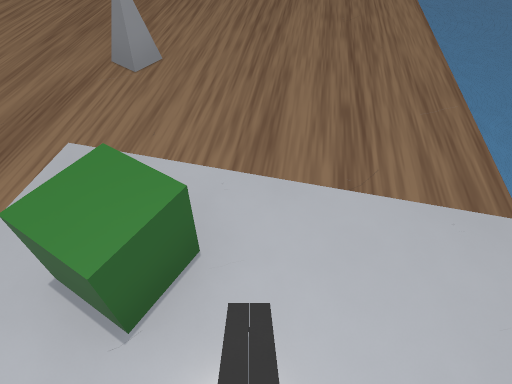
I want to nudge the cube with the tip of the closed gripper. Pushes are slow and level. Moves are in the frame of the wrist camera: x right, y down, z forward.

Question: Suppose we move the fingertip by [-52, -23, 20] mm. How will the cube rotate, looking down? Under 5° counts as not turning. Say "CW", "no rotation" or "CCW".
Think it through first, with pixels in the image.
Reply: The push goes from [249, 318] to [144, 256].
In the image, it goes mostly left.
The center of mass is at [115, 235].
The push's line passes through the center of mass.
Pushing left, through the center of mass, slides it with almost no turn.
Answer: no rotation
